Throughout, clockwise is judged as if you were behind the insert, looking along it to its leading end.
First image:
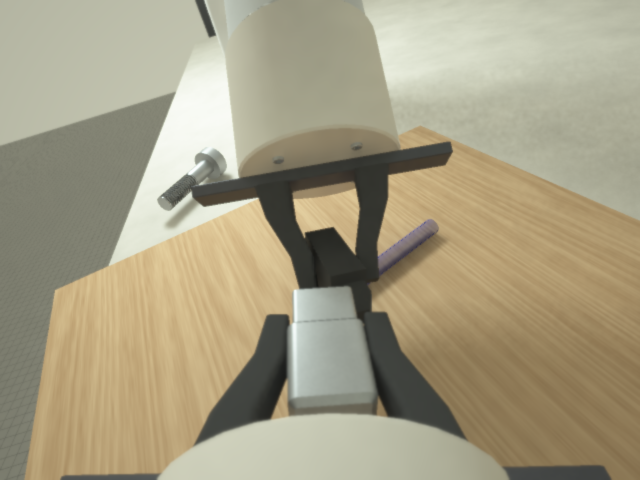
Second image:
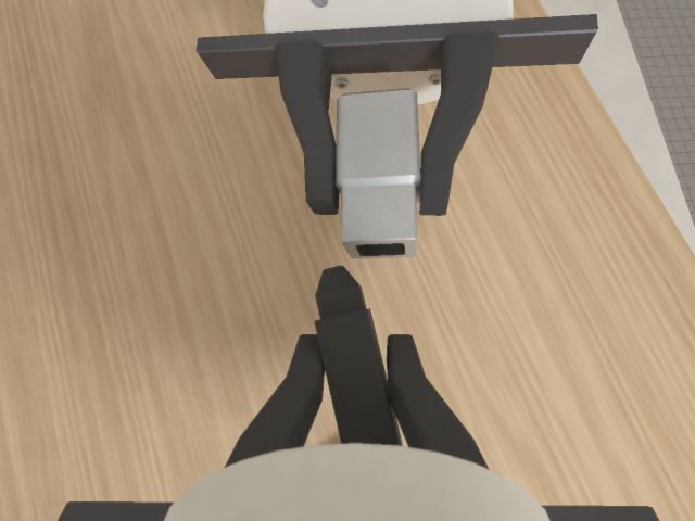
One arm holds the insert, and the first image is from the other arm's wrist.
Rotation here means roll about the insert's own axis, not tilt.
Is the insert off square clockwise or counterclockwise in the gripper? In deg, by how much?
4.9° counterclockwise
